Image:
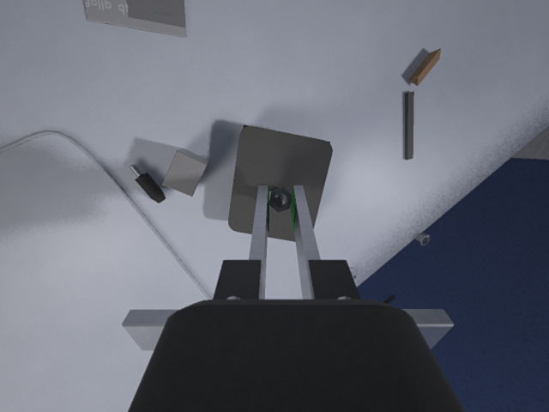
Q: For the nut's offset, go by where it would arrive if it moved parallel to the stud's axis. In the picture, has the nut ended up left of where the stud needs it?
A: No
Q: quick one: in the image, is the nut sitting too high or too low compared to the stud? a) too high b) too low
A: a
